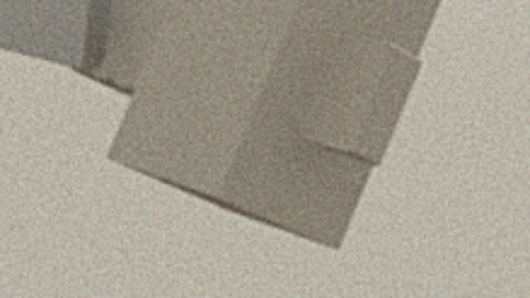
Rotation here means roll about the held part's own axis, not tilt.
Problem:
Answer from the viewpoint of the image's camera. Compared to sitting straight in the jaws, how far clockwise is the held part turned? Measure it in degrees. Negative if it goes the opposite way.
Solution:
20
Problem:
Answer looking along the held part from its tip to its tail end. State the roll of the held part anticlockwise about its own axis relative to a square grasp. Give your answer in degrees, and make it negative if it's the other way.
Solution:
-20
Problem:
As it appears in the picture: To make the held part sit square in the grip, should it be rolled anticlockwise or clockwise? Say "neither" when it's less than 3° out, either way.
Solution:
anticlockwise
